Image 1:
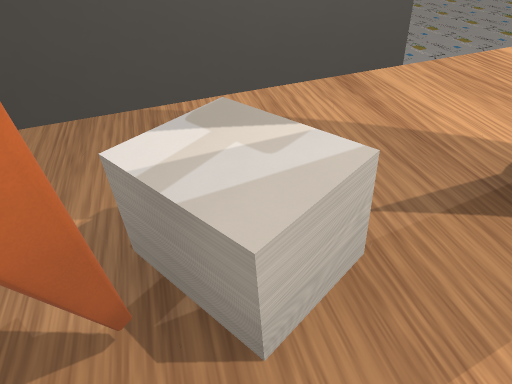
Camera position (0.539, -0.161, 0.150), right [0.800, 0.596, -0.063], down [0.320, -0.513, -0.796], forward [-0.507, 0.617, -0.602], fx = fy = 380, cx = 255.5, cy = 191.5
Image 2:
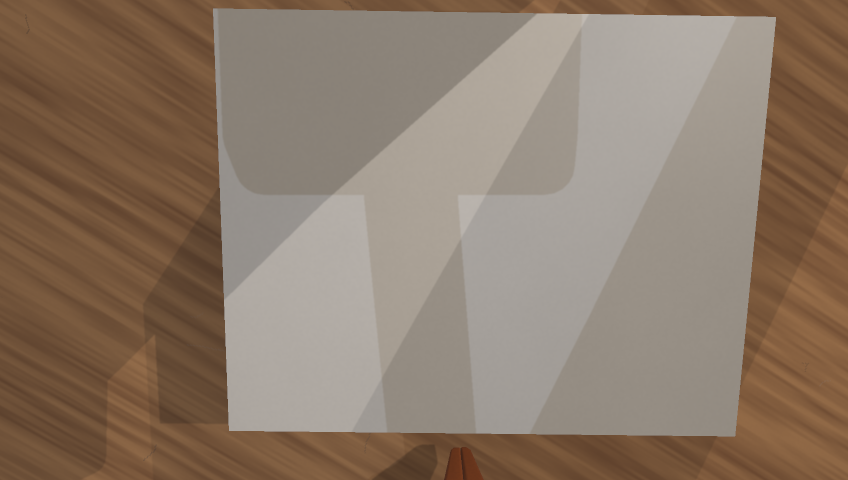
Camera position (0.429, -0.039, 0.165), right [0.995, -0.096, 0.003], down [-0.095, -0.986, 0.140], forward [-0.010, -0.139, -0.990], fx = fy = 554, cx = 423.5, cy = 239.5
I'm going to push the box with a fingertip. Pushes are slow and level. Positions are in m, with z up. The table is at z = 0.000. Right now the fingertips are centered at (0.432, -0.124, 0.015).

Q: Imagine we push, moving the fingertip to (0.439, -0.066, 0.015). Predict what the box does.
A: It slides along with almost no turn.

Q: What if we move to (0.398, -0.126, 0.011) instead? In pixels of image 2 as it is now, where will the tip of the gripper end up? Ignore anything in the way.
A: (346, 465)

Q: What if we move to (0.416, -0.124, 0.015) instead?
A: (404, 460)

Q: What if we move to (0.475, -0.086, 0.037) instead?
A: (631, 339)
